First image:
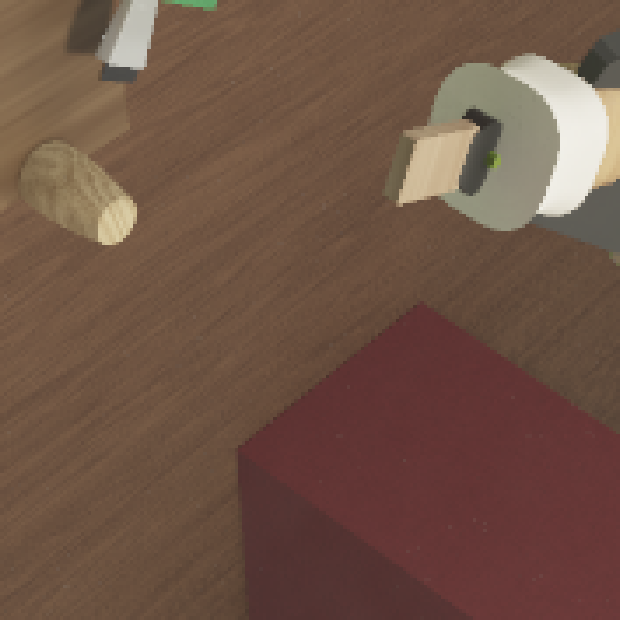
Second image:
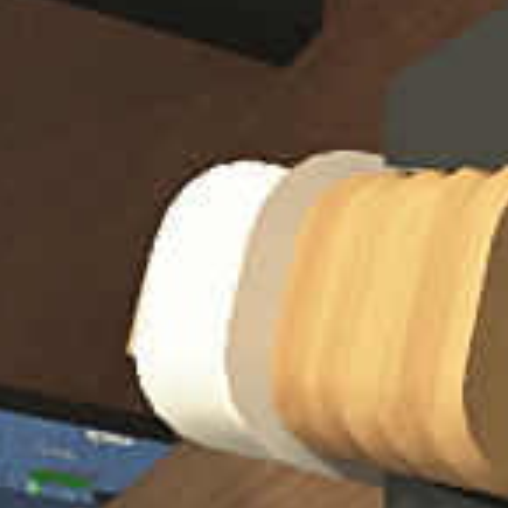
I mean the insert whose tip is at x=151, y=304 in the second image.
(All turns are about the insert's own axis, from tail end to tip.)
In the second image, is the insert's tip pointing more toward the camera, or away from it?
away
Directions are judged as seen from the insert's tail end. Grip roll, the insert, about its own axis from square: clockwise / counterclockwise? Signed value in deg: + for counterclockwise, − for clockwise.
-16
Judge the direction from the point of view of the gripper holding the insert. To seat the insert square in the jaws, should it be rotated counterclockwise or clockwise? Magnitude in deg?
counterclockwise, 16°
